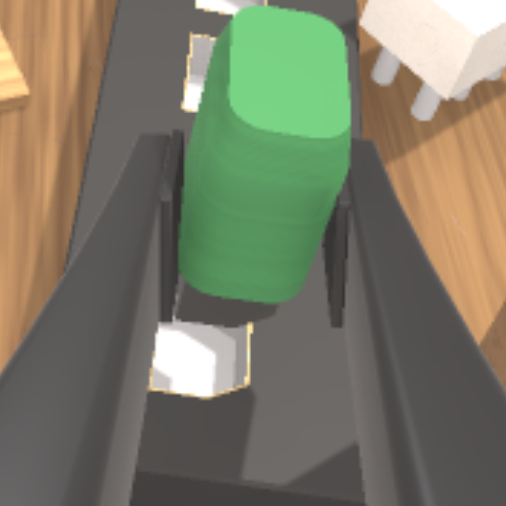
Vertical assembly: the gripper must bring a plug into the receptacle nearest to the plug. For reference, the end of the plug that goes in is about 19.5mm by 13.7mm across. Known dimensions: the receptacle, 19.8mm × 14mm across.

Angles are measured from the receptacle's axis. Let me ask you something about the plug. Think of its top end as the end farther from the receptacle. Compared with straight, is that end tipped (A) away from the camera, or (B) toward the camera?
A

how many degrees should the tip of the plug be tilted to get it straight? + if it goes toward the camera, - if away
-2°
